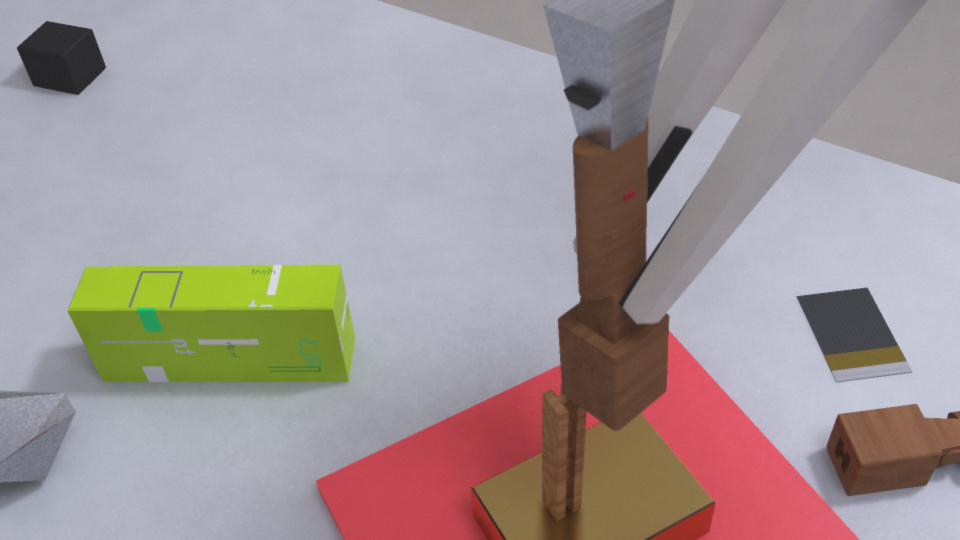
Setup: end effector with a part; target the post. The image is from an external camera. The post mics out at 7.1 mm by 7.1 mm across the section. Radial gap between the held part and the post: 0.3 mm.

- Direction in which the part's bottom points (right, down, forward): [0.09, 0.75, 0.65]
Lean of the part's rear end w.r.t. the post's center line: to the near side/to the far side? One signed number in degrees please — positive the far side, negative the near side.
+5
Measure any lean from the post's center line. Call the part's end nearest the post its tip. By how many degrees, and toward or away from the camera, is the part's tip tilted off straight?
5 degrees, toward the camera.
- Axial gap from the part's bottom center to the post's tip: 1.2 mm
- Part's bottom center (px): (614, 391)
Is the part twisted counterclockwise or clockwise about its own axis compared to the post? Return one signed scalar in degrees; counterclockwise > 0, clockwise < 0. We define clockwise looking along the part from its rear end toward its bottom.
+13
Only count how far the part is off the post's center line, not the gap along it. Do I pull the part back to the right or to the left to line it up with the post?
left
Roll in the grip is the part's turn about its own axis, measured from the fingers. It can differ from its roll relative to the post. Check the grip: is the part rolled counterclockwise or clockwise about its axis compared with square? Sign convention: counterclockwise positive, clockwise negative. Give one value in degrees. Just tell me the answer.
+13
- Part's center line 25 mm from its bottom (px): (613, 307)
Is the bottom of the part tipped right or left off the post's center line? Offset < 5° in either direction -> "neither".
neither
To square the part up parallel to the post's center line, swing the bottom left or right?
Left
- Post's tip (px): (564, 396)
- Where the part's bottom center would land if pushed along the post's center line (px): (613, 394)
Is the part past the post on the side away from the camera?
Yes
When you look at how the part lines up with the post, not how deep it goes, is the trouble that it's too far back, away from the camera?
Yes
